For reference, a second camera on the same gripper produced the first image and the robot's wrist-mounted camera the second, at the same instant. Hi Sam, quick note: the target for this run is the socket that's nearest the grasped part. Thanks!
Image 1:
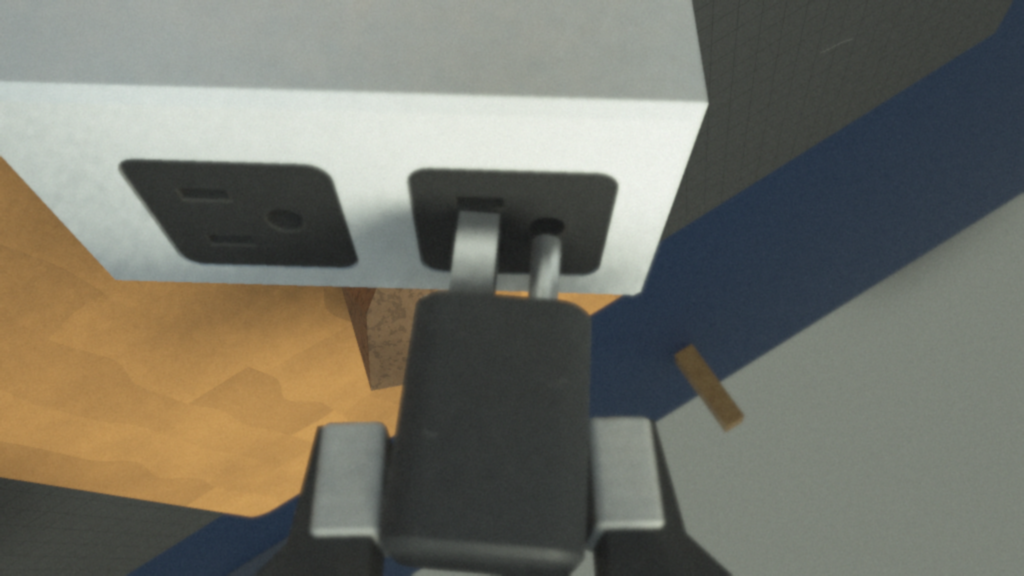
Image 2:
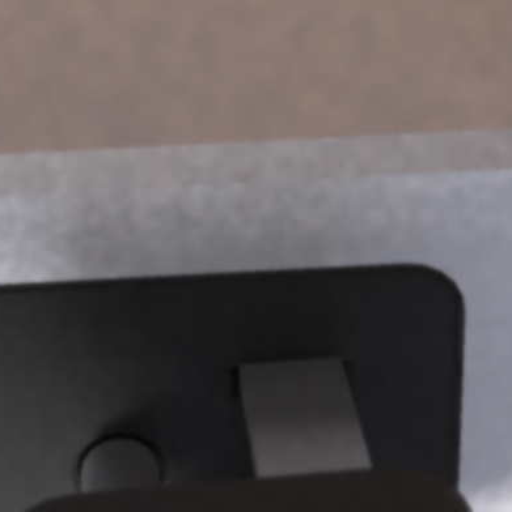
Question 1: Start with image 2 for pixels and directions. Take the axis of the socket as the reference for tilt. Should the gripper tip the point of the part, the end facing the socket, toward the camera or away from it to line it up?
Toward the camera
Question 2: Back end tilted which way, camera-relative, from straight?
Toward the camera.
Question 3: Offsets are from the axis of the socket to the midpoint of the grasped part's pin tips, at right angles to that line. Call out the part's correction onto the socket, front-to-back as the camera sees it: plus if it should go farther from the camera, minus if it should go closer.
+1.5 mm
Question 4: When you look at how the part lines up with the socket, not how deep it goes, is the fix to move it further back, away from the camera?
Yes
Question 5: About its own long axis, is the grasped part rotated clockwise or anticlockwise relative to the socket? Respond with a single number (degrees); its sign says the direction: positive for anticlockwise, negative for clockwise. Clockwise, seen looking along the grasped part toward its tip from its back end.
-0.3
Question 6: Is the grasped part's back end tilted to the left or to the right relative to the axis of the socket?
right
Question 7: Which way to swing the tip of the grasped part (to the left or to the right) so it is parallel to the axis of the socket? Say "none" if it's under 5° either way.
none
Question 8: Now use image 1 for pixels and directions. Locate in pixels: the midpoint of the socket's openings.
(511, 228)
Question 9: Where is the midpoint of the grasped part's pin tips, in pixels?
(511, 237)
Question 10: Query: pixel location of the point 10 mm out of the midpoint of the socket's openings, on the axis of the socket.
(510, 280)
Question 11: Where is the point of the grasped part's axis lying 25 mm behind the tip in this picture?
(498, 378)
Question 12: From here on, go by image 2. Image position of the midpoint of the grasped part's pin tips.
(211, 457)
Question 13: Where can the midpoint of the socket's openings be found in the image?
(212, 467)
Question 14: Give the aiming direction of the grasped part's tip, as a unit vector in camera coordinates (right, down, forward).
[-0.09, -0.42, 0.90]
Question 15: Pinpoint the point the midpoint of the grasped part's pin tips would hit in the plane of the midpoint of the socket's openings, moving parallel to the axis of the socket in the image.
(211, 449)
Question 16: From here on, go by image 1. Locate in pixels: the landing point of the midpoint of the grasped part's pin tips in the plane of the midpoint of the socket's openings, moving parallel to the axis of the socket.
(511, 233)
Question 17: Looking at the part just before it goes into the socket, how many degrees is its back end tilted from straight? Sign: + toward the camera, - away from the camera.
-1.9°
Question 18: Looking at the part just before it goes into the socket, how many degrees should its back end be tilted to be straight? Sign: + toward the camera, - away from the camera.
+1.9°
